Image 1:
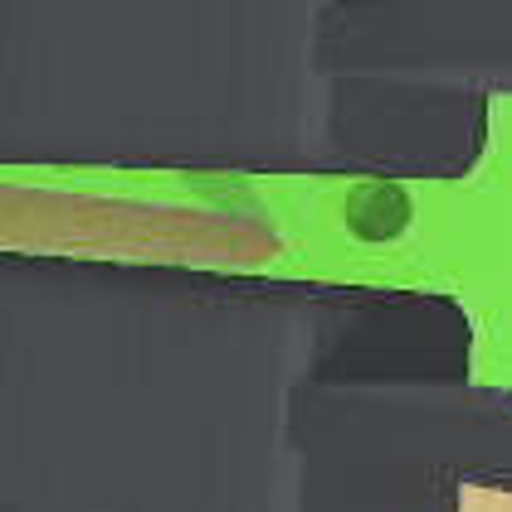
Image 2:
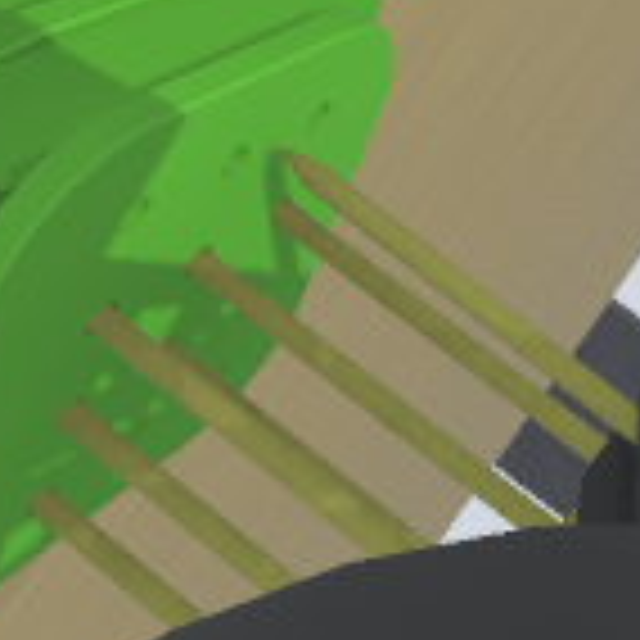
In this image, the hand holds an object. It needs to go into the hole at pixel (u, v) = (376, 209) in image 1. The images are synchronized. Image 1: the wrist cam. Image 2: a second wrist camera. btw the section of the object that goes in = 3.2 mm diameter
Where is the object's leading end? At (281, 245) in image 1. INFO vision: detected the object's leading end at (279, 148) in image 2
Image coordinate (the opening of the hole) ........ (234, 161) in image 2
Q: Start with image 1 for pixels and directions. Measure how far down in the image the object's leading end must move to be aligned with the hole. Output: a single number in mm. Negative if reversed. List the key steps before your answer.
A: Tip at (281, 245), hole at (376, 209)
Gap along the axis ≈ 1.5 mm
Pushed straight in, it lands at (291, 246)
Its miss has a component of 42.2 px down in the image
Scale that way ≈ 16.24 px/mm
Offset = 42.2 / 16.24 = 2.6 mm
Answer: -2.6

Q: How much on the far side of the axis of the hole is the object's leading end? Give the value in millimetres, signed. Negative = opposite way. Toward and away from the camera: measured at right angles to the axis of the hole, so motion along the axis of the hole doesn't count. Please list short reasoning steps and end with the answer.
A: Image 1: tip at (281, 245), hole at (376, 209)
Image 2: tip at (279, 148), hole at (234, 161)
Let g be the gap along the axis, d the offset away from image 1's camera, and s the offset downward in image 1
s ≈ 2.6 mm
In image 1 it looks 5.1 mm out along the axis: 0.37 g + 0.93 d - 0.03 s = 5.1
In image 2 it looks 2.9 mm out along the axis: 0.92 g + 0.36 d - 0.12 s = 2.9
Solving: g = 1.6 mm, d = 4.9 mm
Answer: 4.9

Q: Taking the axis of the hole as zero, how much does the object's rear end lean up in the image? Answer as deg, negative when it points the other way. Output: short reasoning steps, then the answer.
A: Tip at (281, 245)
20 mm back along its center line: (112, 228)
If it were straight, that would be at (118, 237)
The difference has a component of 9.2 px up in the image
At about 18.48 px/mm, that's 9.2 / 18.48 = 0.5 mm
Its rear end leans asin(0.5 / 20) = 1° that way, so its tip points down in the image
Answer: 1
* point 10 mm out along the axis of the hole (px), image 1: (305, 203)
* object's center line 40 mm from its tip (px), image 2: (572, 375)
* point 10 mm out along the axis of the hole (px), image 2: (307, 216)
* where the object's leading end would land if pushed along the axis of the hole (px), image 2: (269, 140)

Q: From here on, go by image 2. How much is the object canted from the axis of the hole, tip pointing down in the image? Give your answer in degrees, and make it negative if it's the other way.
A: -1
